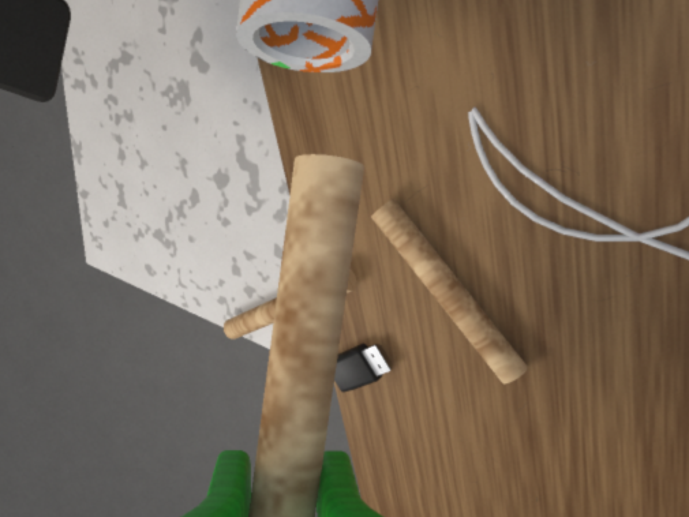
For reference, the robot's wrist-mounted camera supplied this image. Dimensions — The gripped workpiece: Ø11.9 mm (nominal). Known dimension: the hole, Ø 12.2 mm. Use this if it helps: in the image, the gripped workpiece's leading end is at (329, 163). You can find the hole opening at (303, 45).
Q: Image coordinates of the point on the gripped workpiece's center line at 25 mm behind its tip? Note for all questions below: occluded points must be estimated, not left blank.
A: (309, 309)
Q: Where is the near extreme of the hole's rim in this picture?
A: (304, 25)
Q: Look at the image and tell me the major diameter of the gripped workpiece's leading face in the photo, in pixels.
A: 70
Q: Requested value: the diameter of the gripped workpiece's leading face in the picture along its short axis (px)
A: 15
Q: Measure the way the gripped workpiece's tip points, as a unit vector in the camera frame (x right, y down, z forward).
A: [0.13, -0.99, -0.09]
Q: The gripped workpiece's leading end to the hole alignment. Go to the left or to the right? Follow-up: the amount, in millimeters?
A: 6 mm left
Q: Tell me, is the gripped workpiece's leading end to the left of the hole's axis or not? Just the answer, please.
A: no
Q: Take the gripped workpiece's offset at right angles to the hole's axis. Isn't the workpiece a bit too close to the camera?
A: No
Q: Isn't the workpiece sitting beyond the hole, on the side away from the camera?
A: Yes
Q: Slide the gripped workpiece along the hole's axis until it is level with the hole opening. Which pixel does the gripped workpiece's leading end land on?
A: (338, 96)
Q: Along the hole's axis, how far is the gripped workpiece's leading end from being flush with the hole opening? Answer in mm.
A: 11 mm
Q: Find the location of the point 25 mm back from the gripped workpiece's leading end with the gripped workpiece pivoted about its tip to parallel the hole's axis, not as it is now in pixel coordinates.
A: (309, 309)
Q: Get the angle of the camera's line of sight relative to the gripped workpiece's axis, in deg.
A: 78
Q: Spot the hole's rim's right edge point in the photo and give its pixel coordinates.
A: (348, 51)
